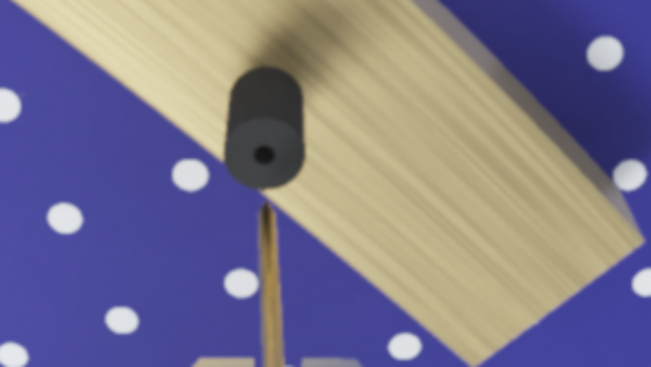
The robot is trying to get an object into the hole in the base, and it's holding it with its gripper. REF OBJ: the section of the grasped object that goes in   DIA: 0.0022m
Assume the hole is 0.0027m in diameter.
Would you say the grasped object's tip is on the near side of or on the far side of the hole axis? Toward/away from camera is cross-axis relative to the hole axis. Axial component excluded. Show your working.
Tip at (265, 201), hole at (264, 155)
Gap along the axis ≈ 2.4 mm
Pushed straight in, it lands at (266, 192)
Its miss has a component of 37.0 px to the far side
Scale that way ≈ 6.95 px/mm
Offset = 37.0 / 6.95 = 5.3 mm
So: Far side

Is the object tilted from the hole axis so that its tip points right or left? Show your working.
Tip at (265, 201)
30 mm back along its center line: (272, 352)
If it were straight, that would be at (261, 349)
The difference has a component of 11.2 px right
At about 9.77 px/mm, that's 11.2 / 9.77 = 1.1 mm
Its rear end leans asin(1.1 / 30) = 2° that way, so its tip points left
So: Left

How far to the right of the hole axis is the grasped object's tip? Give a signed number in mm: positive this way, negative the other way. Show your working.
Tip at (265, 201), hole at (264, 155)
Gap along the axis ≈ 2.4 mm
Pushed straight in, it lands at (266, 192)
Its miss has a component of 3.1 px right
Scale that way ≈ 8.02 px/mm
Offset = 3.1 / 8.02 = 0.4 mm
So: +0.4

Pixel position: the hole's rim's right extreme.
(275, 155)

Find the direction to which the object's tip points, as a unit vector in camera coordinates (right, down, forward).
[-0.04, -0.71, 0.71]

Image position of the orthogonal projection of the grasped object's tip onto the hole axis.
(263, 163)
